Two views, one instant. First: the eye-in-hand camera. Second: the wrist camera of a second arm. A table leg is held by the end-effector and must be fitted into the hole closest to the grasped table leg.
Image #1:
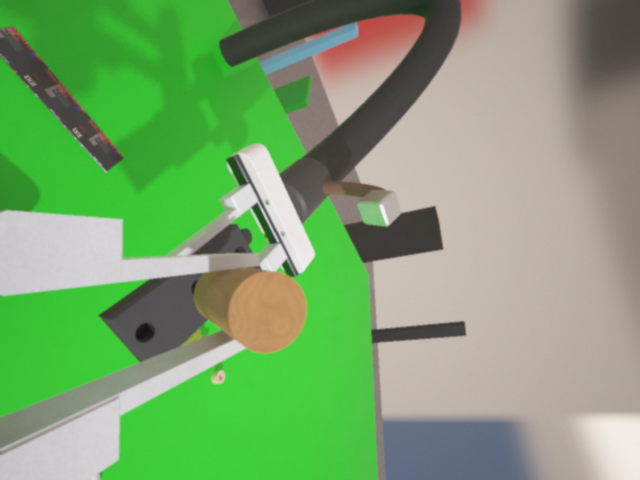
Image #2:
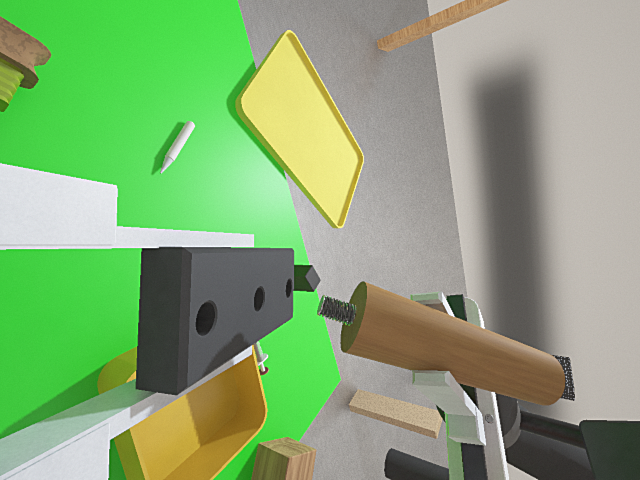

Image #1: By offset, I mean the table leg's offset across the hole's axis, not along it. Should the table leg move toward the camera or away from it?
away
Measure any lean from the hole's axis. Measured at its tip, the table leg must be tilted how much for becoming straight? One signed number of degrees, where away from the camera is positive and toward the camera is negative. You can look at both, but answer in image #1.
-25.9°
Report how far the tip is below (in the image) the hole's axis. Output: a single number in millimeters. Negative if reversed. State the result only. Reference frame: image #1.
0.5
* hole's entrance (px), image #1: (199, 287)
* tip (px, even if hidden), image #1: (220, 292)
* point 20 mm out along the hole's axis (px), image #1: (215, 290)
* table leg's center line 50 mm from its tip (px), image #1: (234, 297)
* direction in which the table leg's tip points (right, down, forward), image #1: [-0.42, 0.12, 0.90]
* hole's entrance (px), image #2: (259, 299)
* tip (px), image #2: (320, 304)
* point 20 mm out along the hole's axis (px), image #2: (300, 302)
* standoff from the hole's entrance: 28.7 mm
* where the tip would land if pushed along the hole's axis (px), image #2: (261, 301)
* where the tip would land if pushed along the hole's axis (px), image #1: (196, 288)
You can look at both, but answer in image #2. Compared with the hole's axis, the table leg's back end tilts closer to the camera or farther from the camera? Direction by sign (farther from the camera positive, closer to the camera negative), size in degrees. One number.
21.9
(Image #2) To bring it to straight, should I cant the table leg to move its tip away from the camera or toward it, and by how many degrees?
Tip away from the camera, 21.9°
